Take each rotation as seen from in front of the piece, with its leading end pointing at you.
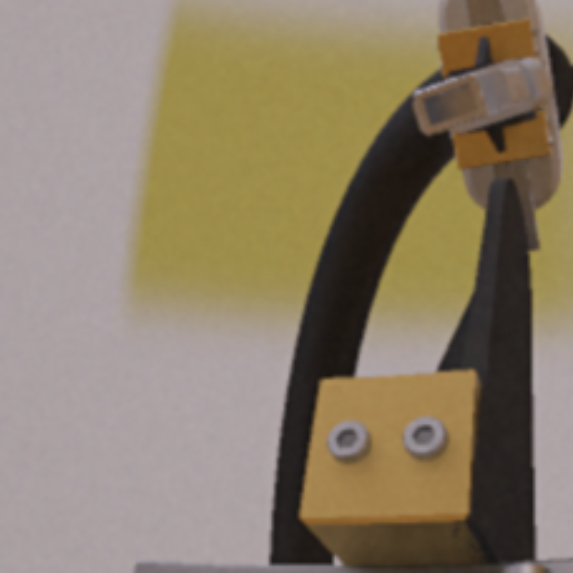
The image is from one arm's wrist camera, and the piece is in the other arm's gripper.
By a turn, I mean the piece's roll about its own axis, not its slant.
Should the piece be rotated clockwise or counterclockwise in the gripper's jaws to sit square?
Clockwise
